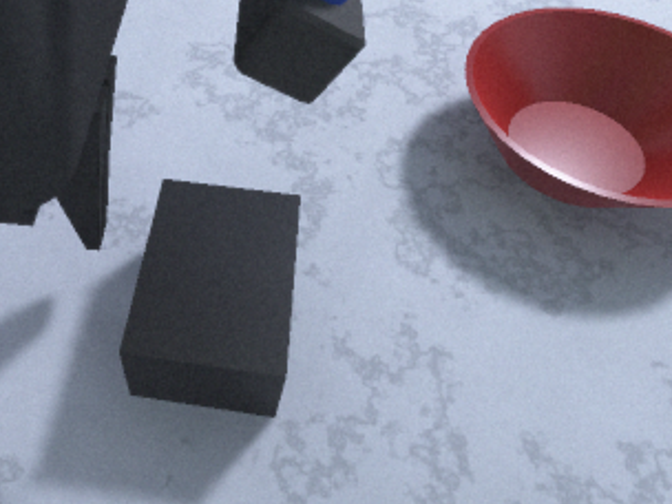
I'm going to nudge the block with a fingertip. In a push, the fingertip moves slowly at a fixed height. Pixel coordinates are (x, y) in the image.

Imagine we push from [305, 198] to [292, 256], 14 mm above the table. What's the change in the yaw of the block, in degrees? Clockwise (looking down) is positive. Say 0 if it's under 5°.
13
